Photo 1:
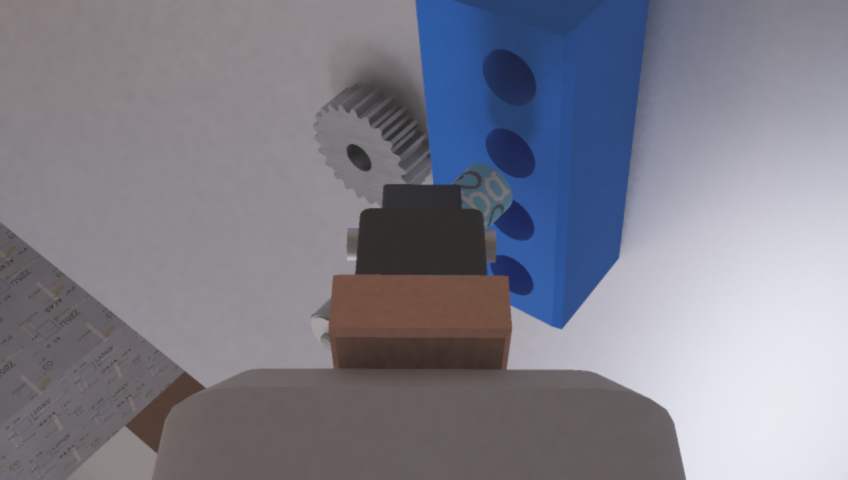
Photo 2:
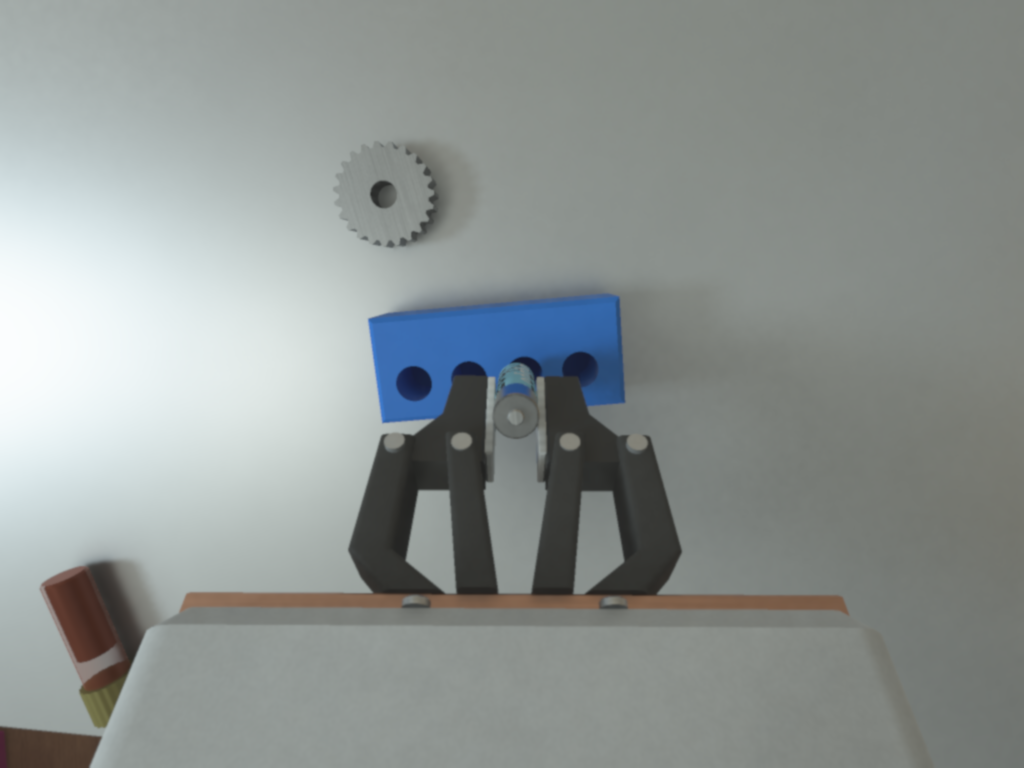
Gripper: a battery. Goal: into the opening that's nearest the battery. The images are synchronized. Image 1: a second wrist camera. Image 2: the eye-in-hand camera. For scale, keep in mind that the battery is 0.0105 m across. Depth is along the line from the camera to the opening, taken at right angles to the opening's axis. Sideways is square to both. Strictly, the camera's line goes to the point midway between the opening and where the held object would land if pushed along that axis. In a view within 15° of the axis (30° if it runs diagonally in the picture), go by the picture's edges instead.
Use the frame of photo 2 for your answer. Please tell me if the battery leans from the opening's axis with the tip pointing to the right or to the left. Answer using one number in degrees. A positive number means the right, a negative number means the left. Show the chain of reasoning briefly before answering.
Tip at (516, 380)
30 mm back along its center line: (516, 402)
If it were straight, that would be at (514, 402)
The difference has a component of 1.9 px to the right
At about 4.08 px/mm, that's 1.9 / 4.08 = 0.5 mm
Its rear end leans asin(0.5 / 30) = 1° that way, so its tip points to the left
Answer: -1
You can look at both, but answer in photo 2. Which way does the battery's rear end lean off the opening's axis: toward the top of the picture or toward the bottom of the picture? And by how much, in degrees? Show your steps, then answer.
Tip at (516, 380)
30 mm back along its center line: (516, 402)
If it were straight, that would be at (514, 402)
The difference has a component of 0.1 px toward the top of the picture
At about 3.98 px/mm, that's 0.1 / 3.98 = 0.0 mm
Its rear end leans asin(0.0 / 30) = 0° that way
Answer: 0°
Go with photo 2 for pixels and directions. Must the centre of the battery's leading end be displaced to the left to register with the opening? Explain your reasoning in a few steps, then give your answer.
Tip at (516, 380), opening at (524, 374)
Gap along the axis ≈ 7.1 mm
Pushed straight in, it lands at (516, 376)
Its miss has a component of 8.0 px to the left
Scale that way ≈ 3.25 px/mm
Offset = 8.0 / 3.25 = 2.5 mm
Answer: no
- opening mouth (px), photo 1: (510, 153)
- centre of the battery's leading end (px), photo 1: (490, 185)
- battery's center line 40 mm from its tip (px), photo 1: (349, 324)
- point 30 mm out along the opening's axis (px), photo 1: (411, 250)
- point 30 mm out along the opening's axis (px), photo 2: (524, 394)
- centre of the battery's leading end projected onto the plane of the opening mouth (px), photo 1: (511, 164)
